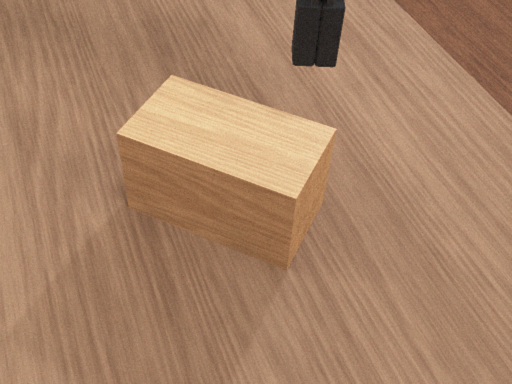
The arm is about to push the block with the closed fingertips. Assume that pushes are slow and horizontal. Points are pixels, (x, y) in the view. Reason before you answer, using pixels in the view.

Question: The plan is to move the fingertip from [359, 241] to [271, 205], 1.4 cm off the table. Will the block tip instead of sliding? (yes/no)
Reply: Center of mass: [227, 170]
The push is 1.4 cm up, and the edge of the base is 5.2 cm past the center of mass.
Tipping takes table friction over about 3.7, and most tables have less.
Answer: no
